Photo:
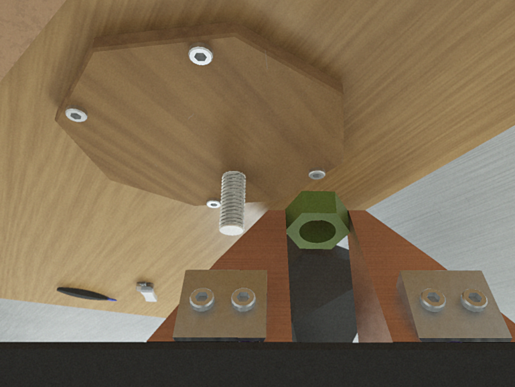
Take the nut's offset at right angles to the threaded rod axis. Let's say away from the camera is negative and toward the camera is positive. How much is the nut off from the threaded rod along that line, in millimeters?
+42.9 mm
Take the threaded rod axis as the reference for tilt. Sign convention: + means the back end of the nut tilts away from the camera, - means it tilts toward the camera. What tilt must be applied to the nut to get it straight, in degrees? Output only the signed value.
+15
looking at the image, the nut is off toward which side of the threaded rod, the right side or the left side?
the right side
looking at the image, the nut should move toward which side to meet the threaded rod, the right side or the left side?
the left side
